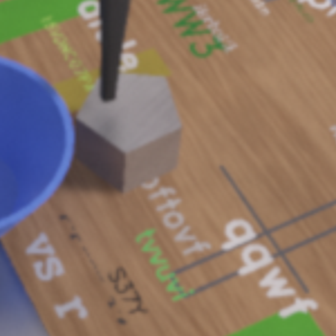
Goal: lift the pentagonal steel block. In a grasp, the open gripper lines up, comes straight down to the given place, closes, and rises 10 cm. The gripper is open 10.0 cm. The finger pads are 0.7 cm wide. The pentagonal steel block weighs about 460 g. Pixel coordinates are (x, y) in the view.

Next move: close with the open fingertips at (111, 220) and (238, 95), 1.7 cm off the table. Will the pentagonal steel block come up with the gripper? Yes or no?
No
